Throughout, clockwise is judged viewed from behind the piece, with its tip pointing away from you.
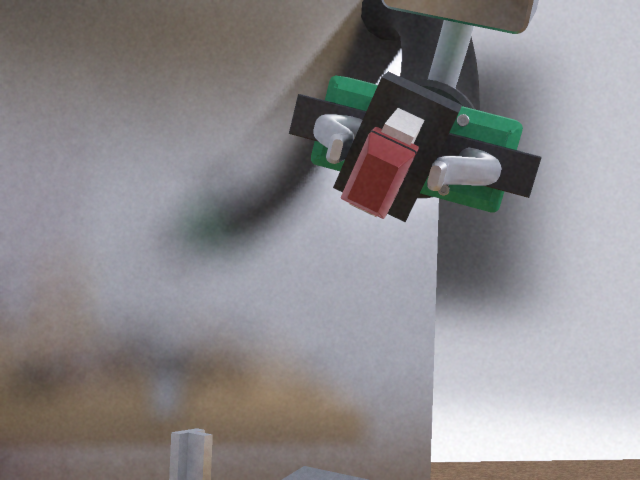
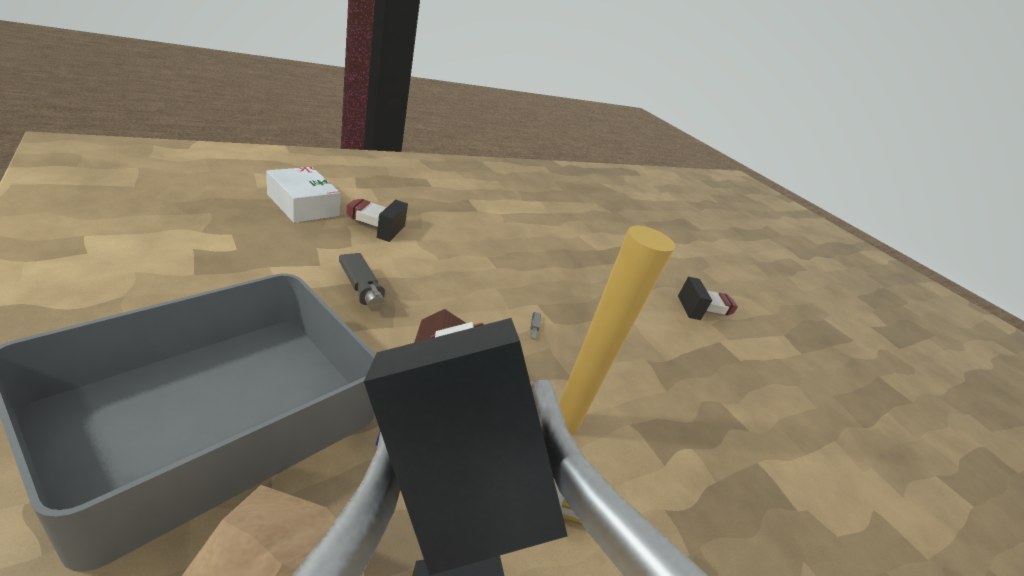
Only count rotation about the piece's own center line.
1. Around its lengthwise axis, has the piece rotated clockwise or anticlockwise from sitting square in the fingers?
Anticlockwise
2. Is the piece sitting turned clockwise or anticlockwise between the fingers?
Anticlockwise
